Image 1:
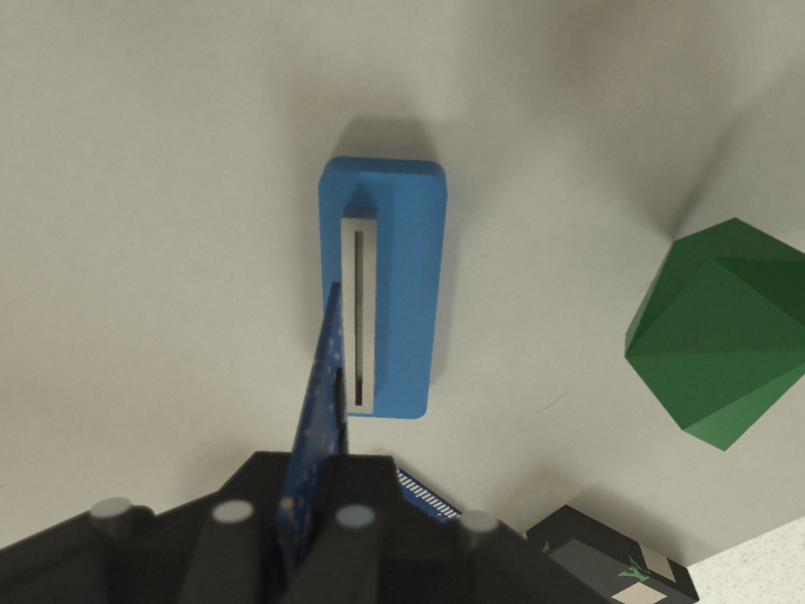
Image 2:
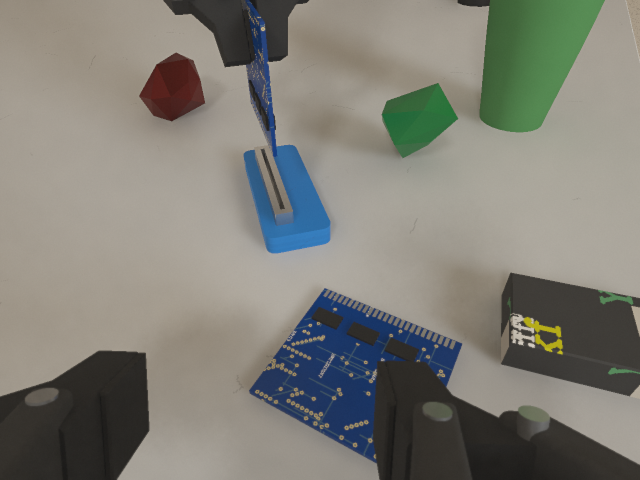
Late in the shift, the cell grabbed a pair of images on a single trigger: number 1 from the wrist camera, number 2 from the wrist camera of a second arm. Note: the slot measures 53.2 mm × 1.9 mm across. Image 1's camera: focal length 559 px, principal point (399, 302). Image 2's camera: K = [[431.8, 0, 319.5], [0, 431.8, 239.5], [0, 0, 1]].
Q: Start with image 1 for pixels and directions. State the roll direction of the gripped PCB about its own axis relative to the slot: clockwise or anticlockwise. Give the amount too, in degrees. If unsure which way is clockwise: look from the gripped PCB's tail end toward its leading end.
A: anticlockwise, 1°

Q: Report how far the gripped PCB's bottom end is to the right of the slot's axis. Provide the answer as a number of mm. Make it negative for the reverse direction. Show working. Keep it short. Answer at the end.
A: Leading end at (342, 388), slot at (358, 327)
Gap along the axis ≈ 23.8 mm
Pushed straight in, it lands at (353, 320)
Its miss has a component of 6.2 px to the left
Scale that way ≈ 4.09 px/mm
Offset = 6.2 / 4.09 = 1.5 mm
So: -1.5

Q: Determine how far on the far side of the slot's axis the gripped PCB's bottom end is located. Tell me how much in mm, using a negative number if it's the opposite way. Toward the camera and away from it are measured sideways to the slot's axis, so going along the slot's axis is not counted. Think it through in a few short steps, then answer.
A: Image 1: leading end at (342, 388), slot at (358, 327)
Image 2: leading end at (262, 127), slot at (271, 176)
Let g be the gap along the axis, d the offset away from image 1's camera, and s the offset to the right in image 1
s ≈ -1.5 mm
In image 1 it looks 12.9 mm out along the axis: 0.61 g + 0.79 d + 0.01 s = 12.9
In image 2 it looks 21.2 mm out along the axis: 0.84 g - 0.54 d = 21.2
Solving: g = 23.9 mm, d = -2.1 mm
So: -2.1
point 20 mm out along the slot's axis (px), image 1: (350, 383)
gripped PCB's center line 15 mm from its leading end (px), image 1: (333, 443)
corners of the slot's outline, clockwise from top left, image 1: (354, 232), (363, 232), (362, 404), (355, 404)
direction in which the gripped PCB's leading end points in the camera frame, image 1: [0.03, -0.57, 0.82]
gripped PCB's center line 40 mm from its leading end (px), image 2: (251, 28)
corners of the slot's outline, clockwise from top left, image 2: (260, 149), (264, 148), (284, 208), (280, 209)
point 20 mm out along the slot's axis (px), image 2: (267, 137)
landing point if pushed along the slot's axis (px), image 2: (268, 174)

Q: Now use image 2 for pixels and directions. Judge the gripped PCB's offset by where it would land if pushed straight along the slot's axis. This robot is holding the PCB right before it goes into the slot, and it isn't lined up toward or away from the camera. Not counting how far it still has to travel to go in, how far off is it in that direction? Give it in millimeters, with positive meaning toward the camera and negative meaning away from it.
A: -2.0 mm

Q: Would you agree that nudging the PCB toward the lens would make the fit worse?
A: No
